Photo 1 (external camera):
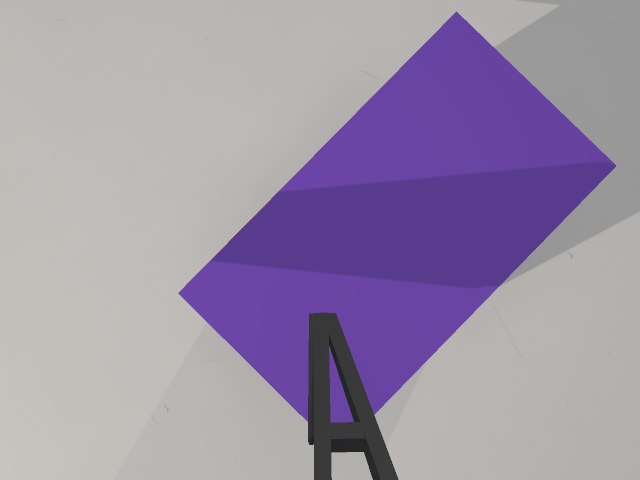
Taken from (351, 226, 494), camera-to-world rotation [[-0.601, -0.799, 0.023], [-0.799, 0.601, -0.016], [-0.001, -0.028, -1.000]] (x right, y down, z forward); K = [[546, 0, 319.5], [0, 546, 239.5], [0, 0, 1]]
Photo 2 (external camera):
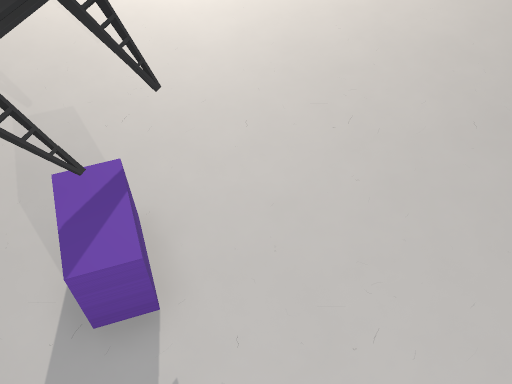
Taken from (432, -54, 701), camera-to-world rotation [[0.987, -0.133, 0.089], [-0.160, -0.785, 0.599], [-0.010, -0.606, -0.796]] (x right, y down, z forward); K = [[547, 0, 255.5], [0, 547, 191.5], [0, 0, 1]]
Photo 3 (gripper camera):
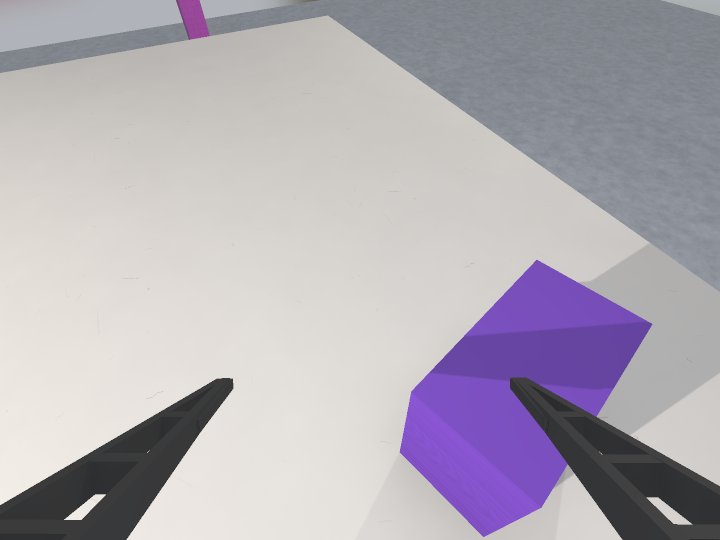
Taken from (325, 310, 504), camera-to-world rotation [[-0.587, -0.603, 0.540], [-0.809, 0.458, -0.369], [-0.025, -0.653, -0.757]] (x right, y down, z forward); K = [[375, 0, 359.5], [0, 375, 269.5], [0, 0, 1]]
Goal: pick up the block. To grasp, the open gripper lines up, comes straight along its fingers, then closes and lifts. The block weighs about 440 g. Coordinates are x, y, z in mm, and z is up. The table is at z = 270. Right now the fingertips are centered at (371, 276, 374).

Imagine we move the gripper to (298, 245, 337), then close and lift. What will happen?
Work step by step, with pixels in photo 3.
Open fingertips: (421, 529) and (699, 531)
Their height above the table: 67 mm
Way in: clear.
Between the pads: nothing. They close 5 mm short of it.
Answer: The fingers miss it, and close on air.

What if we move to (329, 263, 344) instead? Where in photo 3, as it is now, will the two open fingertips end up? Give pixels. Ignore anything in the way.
(333, 482) and (601, 483)

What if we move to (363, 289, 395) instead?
(186, 399) and (524, 398)
